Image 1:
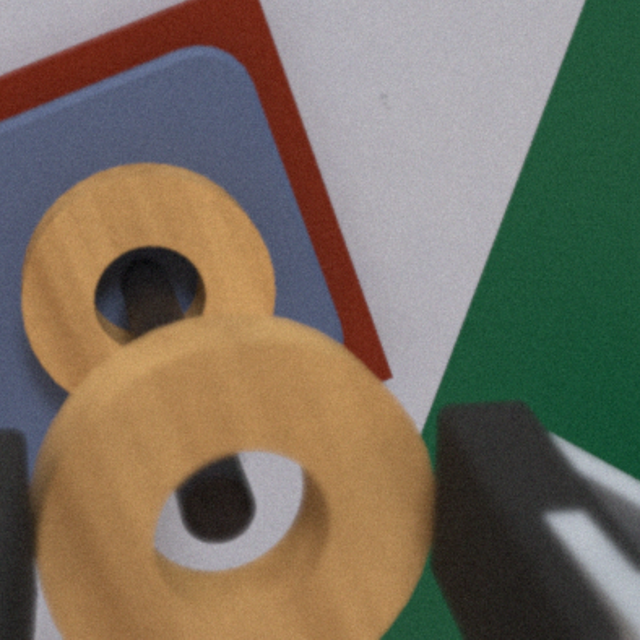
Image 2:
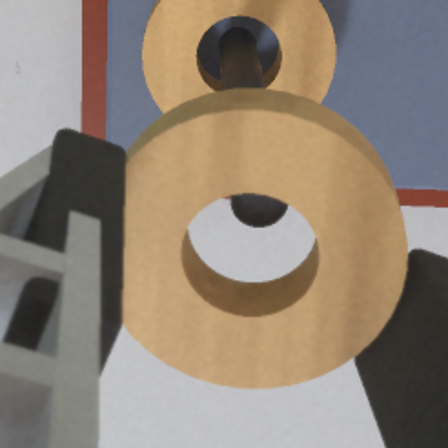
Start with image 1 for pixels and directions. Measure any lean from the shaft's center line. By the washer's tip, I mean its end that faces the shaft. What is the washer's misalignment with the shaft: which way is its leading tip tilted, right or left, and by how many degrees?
Left, 5.0 degrees
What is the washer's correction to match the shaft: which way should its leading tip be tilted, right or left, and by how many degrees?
Right, 5.0 degrees
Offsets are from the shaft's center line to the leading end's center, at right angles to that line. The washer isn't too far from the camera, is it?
No, it isn't.
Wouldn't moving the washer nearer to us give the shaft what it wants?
No
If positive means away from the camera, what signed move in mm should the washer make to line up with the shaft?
+2 mm
